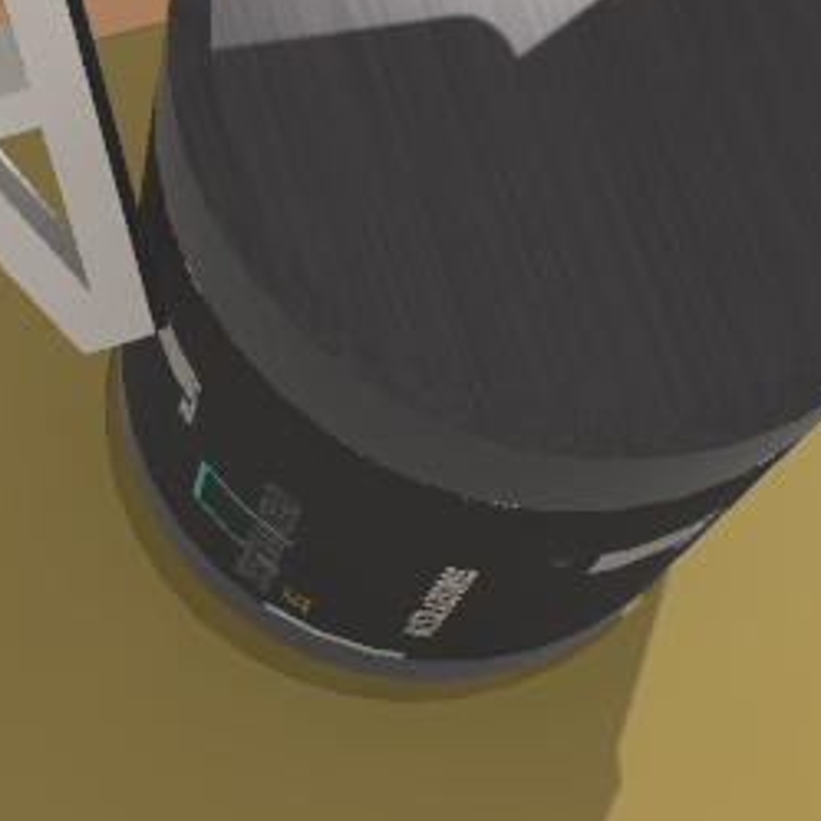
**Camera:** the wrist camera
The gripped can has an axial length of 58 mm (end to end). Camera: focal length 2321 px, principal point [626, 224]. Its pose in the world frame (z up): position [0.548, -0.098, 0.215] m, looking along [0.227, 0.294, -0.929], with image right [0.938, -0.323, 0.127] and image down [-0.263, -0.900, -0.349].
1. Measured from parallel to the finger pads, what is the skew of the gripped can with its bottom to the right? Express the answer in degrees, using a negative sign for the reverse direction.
-7
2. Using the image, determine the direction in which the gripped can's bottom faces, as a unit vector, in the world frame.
[-0.13, 0.00, -0.99]
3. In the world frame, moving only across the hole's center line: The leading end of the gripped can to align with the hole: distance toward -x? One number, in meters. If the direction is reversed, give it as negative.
0.0001
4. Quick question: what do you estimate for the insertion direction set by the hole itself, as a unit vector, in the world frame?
[0.00, 0.00, -1.00]
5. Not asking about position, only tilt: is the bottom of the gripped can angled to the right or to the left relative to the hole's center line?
Left
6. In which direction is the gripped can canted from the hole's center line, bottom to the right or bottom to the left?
Left
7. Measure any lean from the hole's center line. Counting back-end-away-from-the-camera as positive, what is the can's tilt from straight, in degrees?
3 degrees
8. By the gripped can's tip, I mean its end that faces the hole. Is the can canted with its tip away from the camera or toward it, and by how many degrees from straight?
Tip toward the camera, 3°
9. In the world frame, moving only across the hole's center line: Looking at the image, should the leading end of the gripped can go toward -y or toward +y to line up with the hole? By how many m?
+y, 0.0006 m
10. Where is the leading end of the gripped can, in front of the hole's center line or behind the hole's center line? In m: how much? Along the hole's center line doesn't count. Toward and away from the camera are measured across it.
In front, 0.0005 m
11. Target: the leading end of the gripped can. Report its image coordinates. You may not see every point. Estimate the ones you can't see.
[420, 389]
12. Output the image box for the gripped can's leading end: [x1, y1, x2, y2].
[147, 143, 681, 657]
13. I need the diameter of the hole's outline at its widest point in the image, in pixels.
609 px
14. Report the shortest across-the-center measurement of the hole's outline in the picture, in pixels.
582 px
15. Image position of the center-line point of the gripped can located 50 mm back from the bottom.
[567, 103]
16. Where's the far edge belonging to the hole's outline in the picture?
[457, 120]
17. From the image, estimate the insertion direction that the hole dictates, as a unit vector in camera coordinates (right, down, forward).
[-0.13, 0.35, 0.93]
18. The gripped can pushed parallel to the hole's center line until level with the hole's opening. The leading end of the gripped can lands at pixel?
[418, 402]
